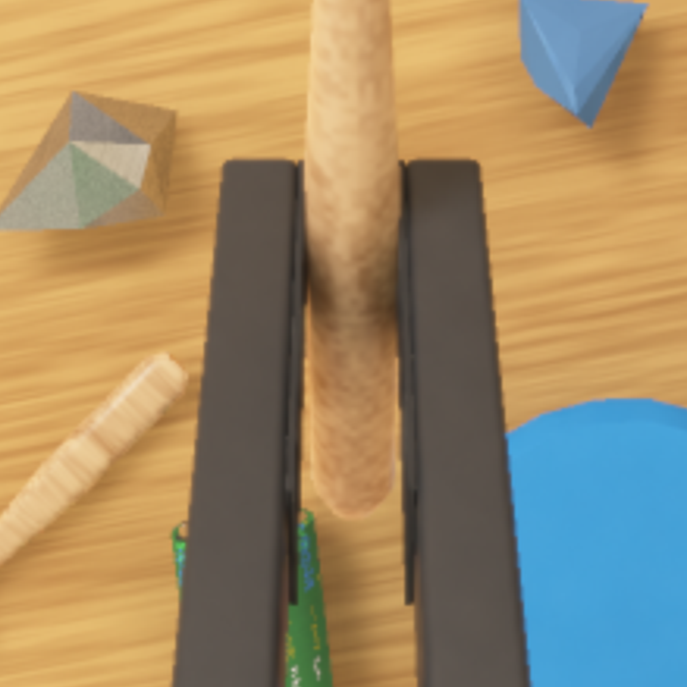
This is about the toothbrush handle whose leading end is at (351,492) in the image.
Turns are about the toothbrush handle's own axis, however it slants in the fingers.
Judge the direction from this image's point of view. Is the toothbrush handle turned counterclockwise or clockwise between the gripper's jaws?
counterclockwise
